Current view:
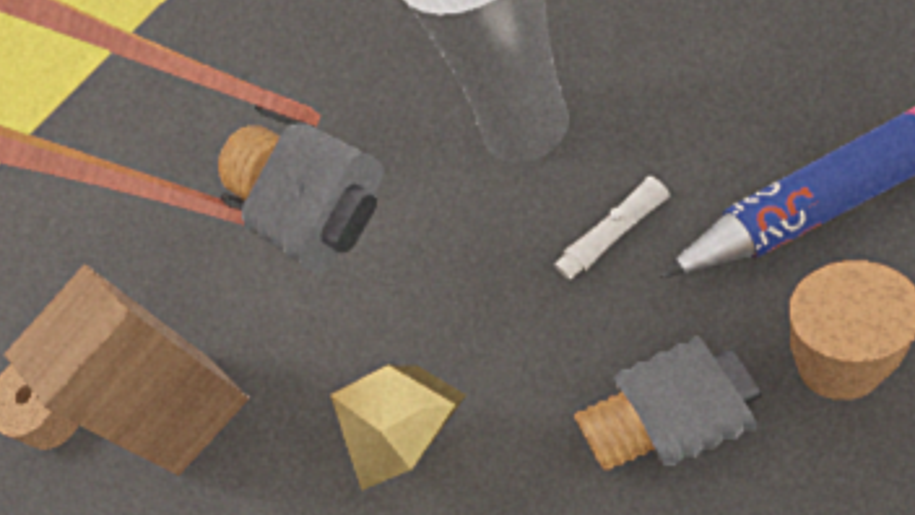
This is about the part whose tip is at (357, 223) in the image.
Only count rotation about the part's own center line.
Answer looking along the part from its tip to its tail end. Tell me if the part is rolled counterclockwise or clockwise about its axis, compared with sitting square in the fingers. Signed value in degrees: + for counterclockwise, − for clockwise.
-10.5
